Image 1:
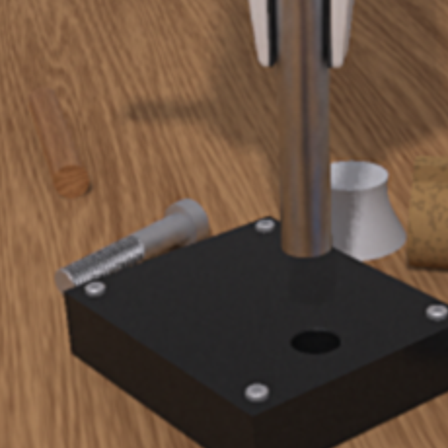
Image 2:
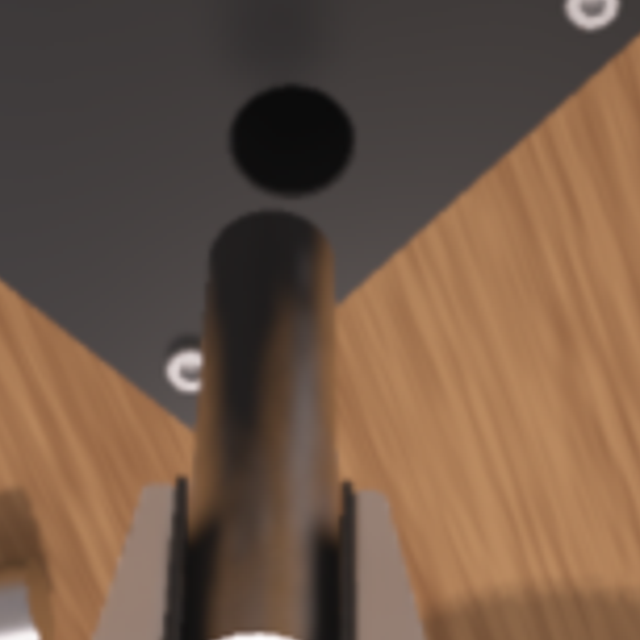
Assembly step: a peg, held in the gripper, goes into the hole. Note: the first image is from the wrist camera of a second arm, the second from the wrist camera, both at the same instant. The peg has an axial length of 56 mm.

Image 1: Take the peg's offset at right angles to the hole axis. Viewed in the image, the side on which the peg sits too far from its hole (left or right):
Left

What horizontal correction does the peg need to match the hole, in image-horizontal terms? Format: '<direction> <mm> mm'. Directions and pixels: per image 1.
right 1.5 mm

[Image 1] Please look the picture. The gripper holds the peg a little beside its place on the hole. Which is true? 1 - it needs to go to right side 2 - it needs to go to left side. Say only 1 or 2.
1
